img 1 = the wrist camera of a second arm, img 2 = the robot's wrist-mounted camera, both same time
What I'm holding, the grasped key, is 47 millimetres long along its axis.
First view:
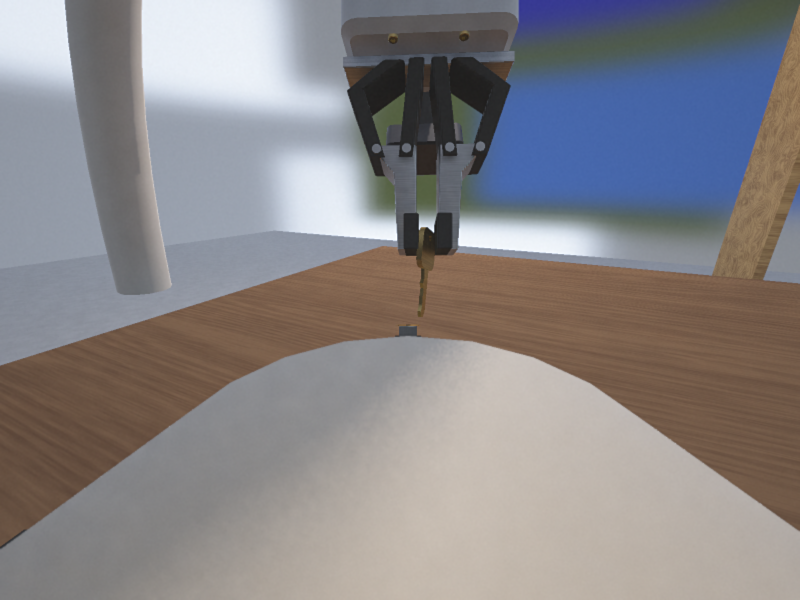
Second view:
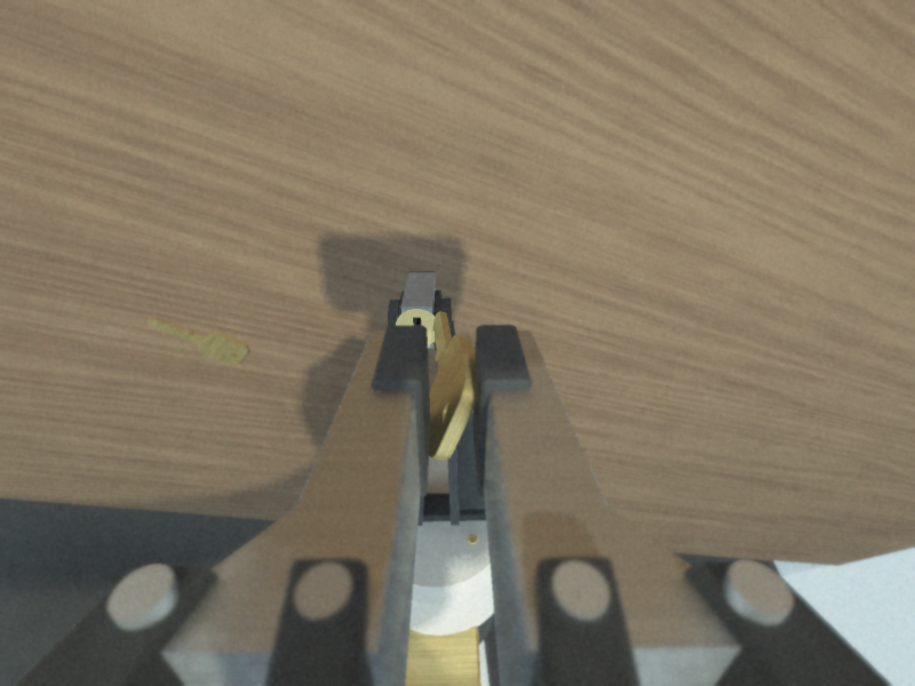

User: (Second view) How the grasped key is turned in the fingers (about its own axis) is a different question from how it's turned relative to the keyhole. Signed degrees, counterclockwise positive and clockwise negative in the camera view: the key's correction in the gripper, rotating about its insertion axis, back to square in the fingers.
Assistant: 20.3°
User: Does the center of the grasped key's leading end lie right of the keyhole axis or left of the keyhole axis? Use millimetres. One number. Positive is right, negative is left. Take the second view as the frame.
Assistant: 5.6
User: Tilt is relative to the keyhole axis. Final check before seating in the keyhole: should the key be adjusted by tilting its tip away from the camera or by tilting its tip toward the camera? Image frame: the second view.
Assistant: It should be adjusted by tilting its tip 2.4° toward the camera.
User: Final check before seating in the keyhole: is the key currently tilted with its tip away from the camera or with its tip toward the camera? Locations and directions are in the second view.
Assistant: It is tilted with its tip 2.4° away from the camera.
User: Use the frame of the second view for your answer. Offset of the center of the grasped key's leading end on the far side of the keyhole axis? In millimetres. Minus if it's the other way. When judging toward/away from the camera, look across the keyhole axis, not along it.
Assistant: -6.1
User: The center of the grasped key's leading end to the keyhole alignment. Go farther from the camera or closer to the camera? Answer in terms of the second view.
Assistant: farther
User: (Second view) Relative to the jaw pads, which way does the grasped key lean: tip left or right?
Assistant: left
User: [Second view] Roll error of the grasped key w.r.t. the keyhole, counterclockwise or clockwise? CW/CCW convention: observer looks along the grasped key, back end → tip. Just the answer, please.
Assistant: clockwise
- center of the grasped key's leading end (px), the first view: (420, 316)
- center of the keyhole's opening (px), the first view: (408, 325)
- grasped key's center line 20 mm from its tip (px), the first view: (423, 279)
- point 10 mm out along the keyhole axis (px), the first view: (408, 305)
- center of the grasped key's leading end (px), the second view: (438, 318)
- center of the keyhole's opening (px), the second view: (417, 328)
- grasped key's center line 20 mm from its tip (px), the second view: (444, 355)
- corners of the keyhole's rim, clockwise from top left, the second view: (412, 317), (421, 317), (422, 339), (414, 339)
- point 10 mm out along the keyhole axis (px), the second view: (415, 346)
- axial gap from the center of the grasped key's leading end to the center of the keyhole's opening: 4.0 mm
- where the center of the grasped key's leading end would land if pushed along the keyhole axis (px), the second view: (438, 311)
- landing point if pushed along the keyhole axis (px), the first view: (420, 324)
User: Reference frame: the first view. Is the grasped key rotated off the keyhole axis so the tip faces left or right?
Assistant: left
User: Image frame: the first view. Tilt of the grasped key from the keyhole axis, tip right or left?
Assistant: left
